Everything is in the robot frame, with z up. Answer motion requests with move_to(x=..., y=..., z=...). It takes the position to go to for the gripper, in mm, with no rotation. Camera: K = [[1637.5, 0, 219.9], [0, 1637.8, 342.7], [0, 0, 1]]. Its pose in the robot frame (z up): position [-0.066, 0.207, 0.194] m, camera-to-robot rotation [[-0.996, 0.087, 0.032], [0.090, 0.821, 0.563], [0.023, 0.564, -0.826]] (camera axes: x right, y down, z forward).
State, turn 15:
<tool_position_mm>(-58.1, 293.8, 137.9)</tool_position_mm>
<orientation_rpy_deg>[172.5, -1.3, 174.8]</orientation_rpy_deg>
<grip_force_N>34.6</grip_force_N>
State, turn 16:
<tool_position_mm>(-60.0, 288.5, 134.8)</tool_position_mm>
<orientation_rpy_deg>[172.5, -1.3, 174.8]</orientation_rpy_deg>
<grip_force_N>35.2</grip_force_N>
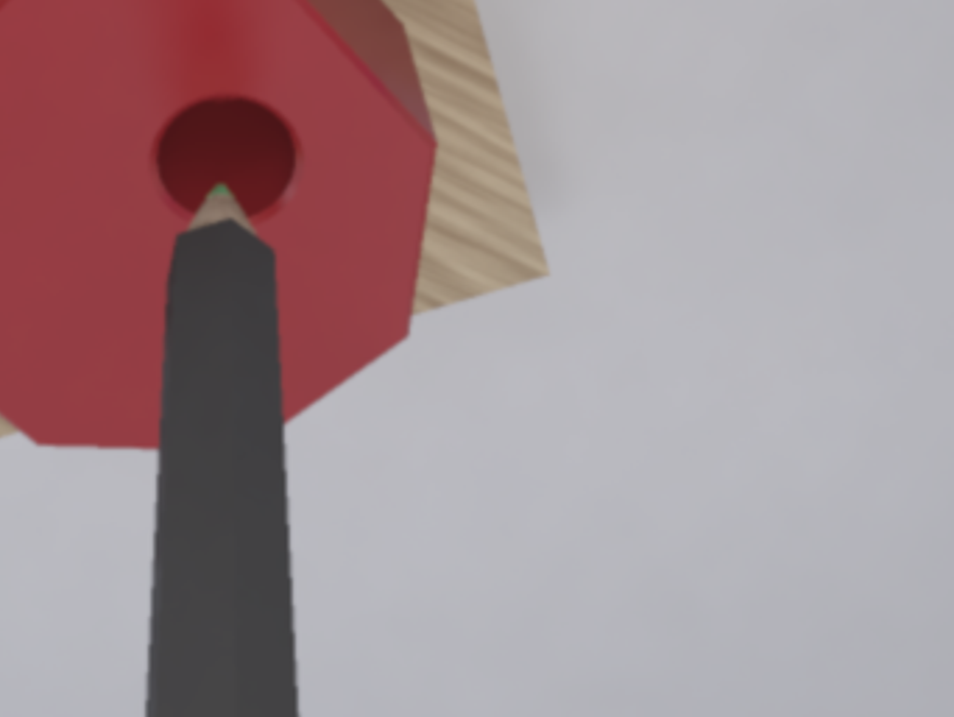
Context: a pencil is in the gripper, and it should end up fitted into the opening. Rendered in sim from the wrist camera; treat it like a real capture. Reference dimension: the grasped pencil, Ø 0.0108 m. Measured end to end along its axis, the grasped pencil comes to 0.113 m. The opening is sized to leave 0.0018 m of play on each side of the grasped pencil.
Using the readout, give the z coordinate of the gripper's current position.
134.8 mm
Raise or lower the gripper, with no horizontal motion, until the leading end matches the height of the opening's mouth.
move_to(x=-60.0, y=288.5, z=130.2)
